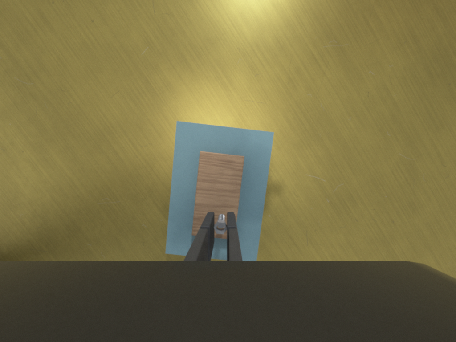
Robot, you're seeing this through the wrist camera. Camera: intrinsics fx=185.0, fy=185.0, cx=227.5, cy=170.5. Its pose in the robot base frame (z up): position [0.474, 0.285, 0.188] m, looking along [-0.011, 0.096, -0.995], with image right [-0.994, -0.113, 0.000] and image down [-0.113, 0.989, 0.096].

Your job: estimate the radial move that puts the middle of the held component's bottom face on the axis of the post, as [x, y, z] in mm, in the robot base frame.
[0.0, -0.3, 0.0]
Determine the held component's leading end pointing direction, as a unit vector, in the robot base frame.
[0.00, 0.00, -1.00]
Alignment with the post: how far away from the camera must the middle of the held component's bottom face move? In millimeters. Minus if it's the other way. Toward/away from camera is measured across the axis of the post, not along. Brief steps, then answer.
Leading end at [220, 225], post at [220, 225]
Gap along the axis ≈ 0.2 mm
Pushed straight on, it lands at [220, 225]
Its miss has a component of 0.3 px away from the camera
Scale that way ≈ 1.16 px/mm
Offset = 0.3 / 1.16 = 0.3 mm
Answer: -0.3
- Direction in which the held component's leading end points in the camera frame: [0.00, -0.10, 1.00]
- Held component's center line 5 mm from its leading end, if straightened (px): [220, 228]
